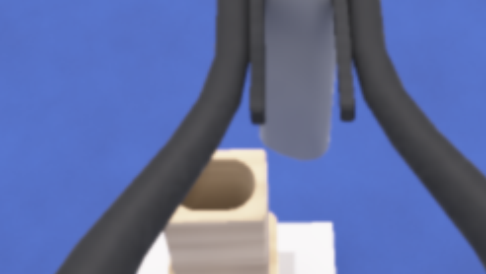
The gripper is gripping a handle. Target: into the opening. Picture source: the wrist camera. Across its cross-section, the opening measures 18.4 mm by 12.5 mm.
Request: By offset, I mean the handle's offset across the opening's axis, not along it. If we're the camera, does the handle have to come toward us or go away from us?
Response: away from us

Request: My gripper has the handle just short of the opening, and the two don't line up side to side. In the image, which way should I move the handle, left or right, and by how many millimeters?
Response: Left, 17.2 mm

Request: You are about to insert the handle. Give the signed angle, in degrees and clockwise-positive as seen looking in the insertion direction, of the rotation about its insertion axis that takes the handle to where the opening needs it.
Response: -20.2°

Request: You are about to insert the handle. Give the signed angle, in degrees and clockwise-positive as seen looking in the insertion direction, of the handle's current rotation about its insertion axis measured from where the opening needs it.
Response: +20.2°

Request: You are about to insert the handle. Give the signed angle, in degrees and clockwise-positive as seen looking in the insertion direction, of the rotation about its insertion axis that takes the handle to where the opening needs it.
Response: -20.2°
